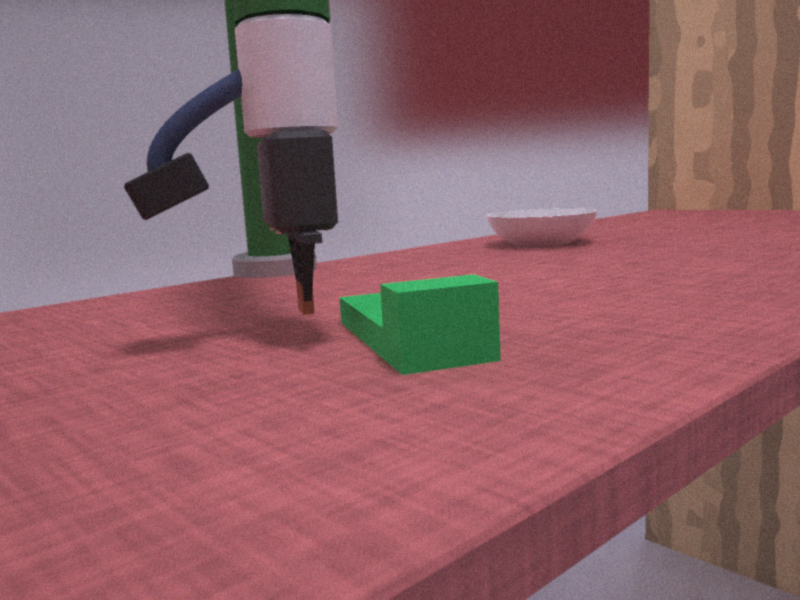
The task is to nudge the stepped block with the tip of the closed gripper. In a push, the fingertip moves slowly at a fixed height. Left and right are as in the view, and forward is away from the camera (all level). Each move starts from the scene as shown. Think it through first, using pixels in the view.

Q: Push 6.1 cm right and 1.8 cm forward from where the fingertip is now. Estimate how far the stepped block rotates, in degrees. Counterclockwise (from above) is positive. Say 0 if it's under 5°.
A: Center of mass: (415, 320)
Path: (306, 311) to (401, 301)
Looking along the push, its line passes 5.5 cm left of the center of mass.
Pushing on the left turns it clockwise.
Answer: -25

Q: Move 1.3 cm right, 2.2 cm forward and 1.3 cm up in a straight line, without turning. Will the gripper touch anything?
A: Path of the gripper's tip: (306, 311) to (328, 285)
Height above the table: 1.6 cm to 2.8 cm
Nothing is in the way.
Answer: No

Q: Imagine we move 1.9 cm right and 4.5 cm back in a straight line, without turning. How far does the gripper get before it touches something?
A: Path of the gripper's tip: (306, 311) to (329, 325)
Height above the table: 1.6 cm to 1.6 cm
Nothing is in the way.
Answer: All the way

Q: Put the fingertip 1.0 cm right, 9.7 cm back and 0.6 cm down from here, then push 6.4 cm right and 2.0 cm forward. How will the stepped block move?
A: Center of mass: (415, 320)
Path: (302, 359) to (427, 343)
Looking along the push, its line passes 3.9 cm right of the center of mass.
Pushing on the right turns it counterclockwise.
Answer: It slides, and turns counterclockwise by about 15° (seen from above).

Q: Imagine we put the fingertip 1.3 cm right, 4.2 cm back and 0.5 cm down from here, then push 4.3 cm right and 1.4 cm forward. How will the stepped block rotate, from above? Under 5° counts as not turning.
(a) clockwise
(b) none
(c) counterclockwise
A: Center of mass: (415, 320)
Path: (319, 333) to (394, 324)
Looking along the push, its line passes 1.3 cm left of the center of mass.
Pushing on the left turns it clockwise.
Answer: a

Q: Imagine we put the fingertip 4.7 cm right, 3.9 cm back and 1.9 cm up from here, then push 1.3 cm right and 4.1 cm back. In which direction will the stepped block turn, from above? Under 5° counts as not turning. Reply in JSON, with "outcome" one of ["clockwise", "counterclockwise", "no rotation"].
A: Center of mass: (415, 320)
Path: (376, 288) to (398, 299)
Looking along the push, its line passes 2.1 cm right of the center of mass.
Pushing on the right turns it counterclockwise.
Answer: {"outcome": "counterclockwise"}
